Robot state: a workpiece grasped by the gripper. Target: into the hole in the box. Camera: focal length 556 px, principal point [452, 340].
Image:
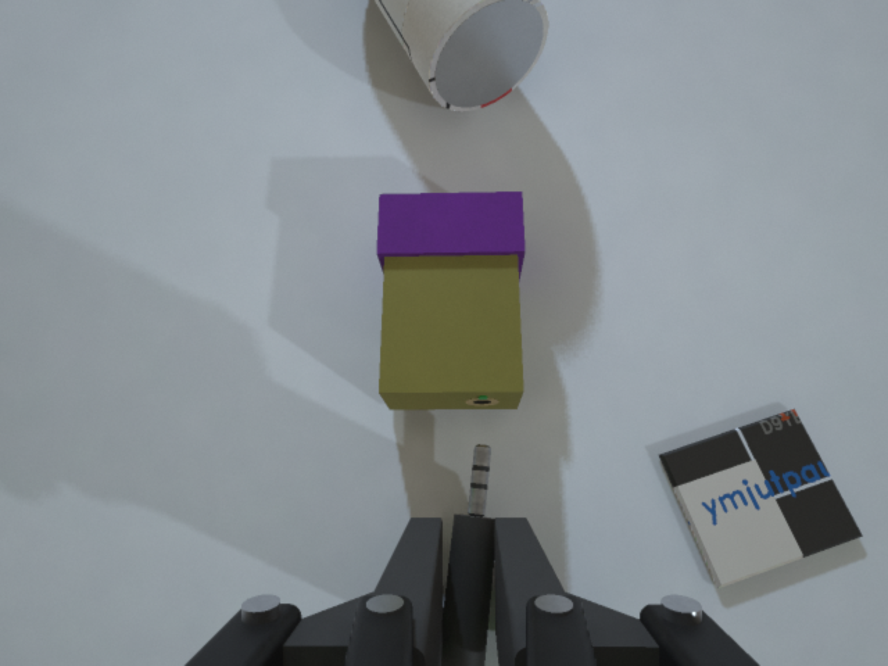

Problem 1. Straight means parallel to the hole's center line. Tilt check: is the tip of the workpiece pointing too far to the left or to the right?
right
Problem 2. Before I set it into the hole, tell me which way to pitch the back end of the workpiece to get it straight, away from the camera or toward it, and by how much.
Toward the camera by 3°
